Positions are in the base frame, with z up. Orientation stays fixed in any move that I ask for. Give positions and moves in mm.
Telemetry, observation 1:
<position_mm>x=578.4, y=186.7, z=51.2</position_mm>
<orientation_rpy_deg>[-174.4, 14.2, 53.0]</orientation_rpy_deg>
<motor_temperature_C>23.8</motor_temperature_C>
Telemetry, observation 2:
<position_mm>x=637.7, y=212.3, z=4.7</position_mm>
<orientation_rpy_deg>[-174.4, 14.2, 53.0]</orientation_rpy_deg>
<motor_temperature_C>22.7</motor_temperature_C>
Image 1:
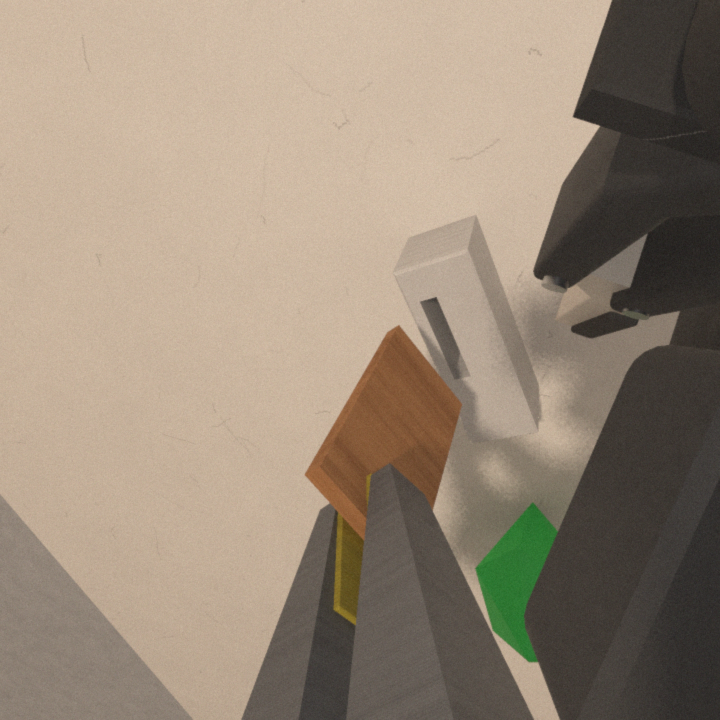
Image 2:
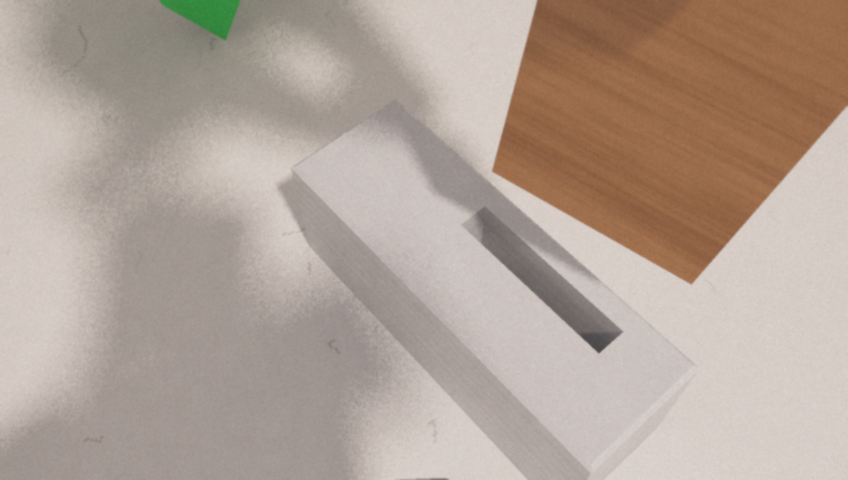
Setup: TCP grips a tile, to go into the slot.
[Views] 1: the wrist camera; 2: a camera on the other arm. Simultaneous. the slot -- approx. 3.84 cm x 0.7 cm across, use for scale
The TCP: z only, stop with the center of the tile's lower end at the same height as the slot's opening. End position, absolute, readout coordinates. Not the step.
x=637.7, y=212.3, z=-24.8

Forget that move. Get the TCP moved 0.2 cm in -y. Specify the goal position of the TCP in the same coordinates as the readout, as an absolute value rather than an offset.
x=637.7, y=210.3, z=4.7

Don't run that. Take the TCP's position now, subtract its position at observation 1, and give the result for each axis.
x=59.3, y=25.6, z=-46.5
